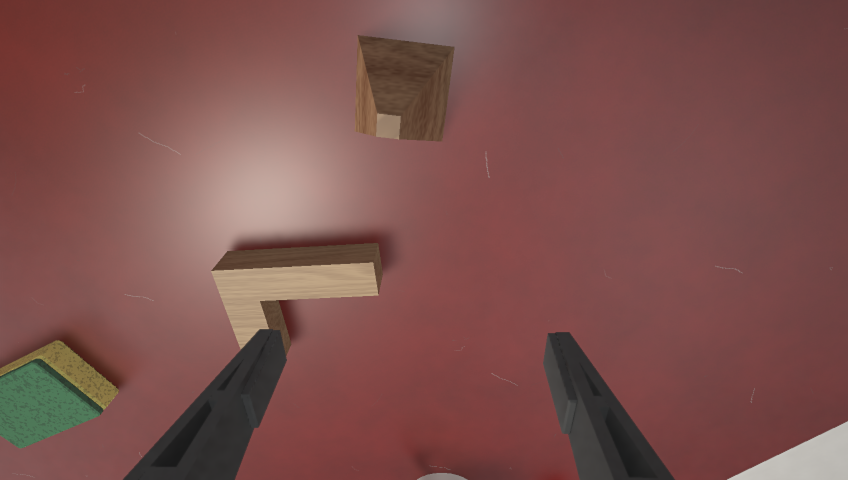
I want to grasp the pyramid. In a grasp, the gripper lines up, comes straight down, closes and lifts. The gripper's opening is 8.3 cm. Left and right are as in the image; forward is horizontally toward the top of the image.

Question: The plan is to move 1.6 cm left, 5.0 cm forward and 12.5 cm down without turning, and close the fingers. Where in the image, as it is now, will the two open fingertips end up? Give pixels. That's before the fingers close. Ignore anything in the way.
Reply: (314, 100) and (476, 99)

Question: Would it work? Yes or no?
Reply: Yes

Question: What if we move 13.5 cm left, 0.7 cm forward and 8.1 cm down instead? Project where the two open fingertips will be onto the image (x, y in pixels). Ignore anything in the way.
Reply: (56, 209) and (225, 209)

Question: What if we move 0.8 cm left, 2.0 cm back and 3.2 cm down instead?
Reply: (297, 327) and (502, 329)

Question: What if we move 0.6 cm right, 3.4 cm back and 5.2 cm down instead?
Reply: (343, 322) and (525, 324)

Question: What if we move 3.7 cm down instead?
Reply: (314, 279) and (526, 280)

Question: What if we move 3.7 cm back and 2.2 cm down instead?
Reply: (315, 376) and (521, 378)

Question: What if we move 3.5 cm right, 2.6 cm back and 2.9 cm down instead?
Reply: (402, 345) and (610, 347)
